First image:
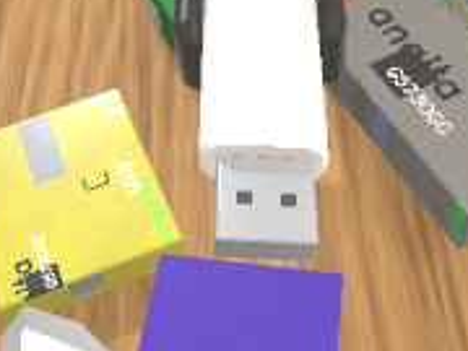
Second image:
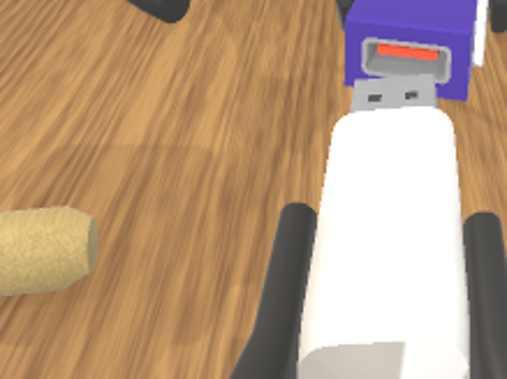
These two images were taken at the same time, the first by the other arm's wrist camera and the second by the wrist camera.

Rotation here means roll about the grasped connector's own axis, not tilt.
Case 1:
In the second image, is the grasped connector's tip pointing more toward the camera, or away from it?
away
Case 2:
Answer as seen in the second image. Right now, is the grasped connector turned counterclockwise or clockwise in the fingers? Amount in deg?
9 deg counterclockwise
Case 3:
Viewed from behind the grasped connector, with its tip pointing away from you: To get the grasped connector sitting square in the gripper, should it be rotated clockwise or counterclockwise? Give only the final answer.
clockwise
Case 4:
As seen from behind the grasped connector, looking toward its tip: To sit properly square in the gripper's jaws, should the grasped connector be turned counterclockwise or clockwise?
clockwise
